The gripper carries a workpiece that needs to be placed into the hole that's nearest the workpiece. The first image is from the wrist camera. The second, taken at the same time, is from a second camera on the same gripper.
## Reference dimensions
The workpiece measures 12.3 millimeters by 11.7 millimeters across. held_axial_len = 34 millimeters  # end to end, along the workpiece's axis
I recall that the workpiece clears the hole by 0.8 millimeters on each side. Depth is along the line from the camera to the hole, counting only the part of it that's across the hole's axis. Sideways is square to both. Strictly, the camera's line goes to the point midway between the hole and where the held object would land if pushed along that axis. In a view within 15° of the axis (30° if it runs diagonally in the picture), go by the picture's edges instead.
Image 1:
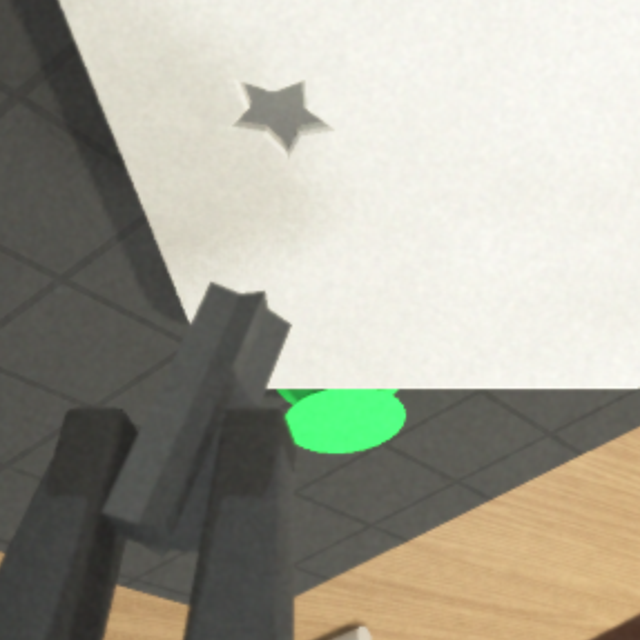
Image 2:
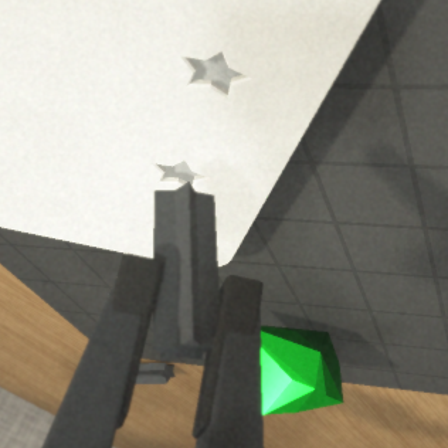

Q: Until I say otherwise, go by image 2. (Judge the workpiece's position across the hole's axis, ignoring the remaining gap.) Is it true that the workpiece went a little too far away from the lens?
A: No
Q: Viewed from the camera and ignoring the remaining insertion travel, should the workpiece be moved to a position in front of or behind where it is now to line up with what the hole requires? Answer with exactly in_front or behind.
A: behind
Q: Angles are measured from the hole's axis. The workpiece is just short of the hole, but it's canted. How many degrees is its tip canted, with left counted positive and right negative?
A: +12°
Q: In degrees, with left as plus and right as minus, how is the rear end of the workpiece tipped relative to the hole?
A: -12°
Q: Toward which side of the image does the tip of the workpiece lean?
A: Left
